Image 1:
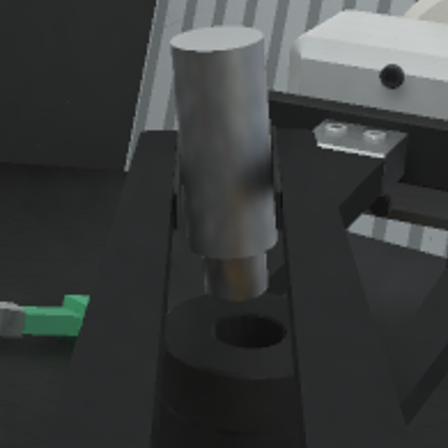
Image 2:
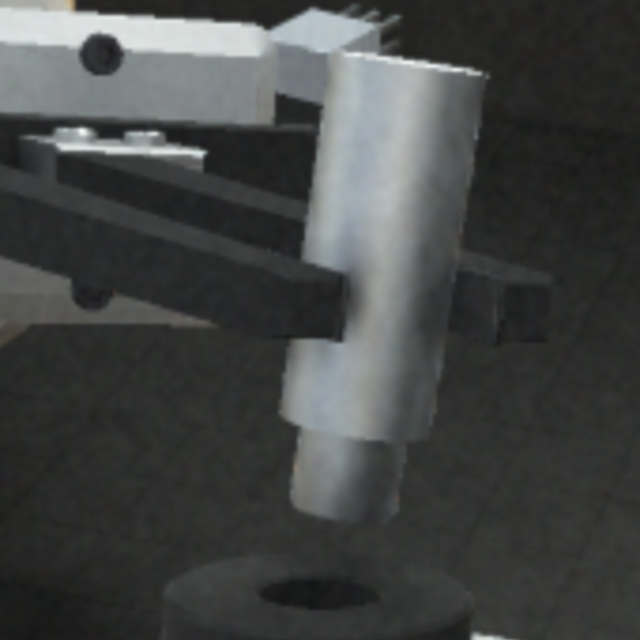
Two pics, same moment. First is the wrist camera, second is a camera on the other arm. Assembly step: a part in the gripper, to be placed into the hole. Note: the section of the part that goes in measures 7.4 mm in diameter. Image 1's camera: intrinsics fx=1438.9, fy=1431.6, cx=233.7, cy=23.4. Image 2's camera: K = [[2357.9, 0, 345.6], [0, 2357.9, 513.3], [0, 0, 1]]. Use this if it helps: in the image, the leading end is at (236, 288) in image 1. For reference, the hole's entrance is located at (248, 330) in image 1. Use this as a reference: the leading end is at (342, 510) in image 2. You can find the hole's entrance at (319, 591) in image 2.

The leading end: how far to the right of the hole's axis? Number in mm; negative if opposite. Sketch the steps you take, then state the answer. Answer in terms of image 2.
Leading end at (342, 510), hole at (319, 591)
Gap along the axis ≈ 5.5 mm
Pushed straight in, it lands at (340, 587)
Its miss has a component of 20.7 px to the right
Scale that way ≈ 14.41 px/mm
Offset = 20.7 / 14.41 = 1.4 mm
=> 1.4

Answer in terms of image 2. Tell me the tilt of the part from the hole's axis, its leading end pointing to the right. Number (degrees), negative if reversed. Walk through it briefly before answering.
Leading end at (342, 510)
30 mm back along its center line: (407, 73)
If it were straight, that would be at (353, 69)
The difference has a component of 54.8 px to the right
At about 15.12 px/mm, that's 54.8 / 15.12 = 3.6 mm
Its tail end leans asin(3.6 / 30) = 7° that way, so its leading end points to the left
=> -7
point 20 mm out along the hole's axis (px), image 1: (257, 173)
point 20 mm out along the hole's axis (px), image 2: (325, 304)
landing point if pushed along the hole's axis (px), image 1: (234, 330)

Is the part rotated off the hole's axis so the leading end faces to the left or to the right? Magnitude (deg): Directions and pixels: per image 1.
7 deg right
